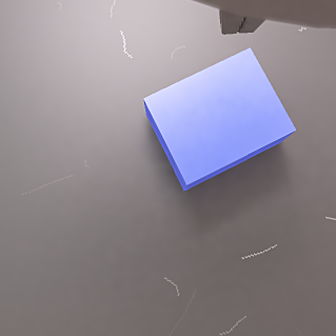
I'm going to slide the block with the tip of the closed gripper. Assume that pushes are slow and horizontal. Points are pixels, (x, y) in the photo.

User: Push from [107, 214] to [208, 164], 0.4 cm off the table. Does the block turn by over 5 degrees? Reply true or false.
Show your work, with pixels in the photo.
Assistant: In the photo, it goes mostly right.
The center of mass is at [216, 121]. Projected to the push's height, it's at [214, 125].
The push's line passes below the center of mass.
Pushing right, below the center of mass, turns it counterclockwise.
Answer: true
